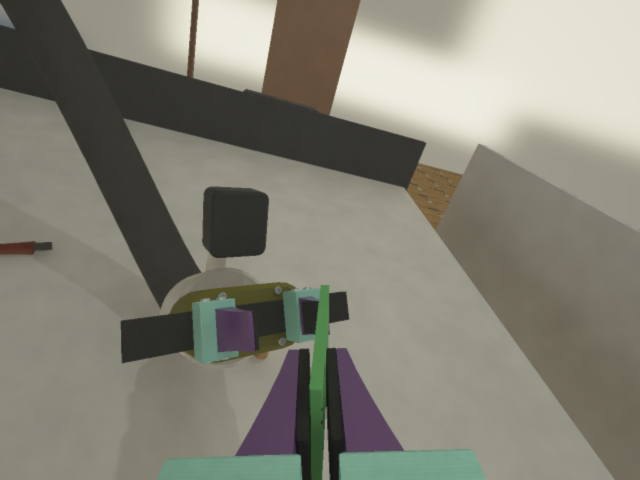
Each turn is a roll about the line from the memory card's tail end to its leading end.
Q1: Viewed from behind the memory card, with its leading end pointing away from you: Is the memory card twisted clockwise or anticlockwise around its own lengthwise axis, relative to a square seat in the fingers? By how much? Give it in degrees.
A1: clockwise, 1°

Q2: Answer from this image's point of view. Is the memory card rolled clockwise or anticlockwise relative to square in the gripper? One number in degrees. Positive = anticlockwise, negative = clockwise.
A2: -1
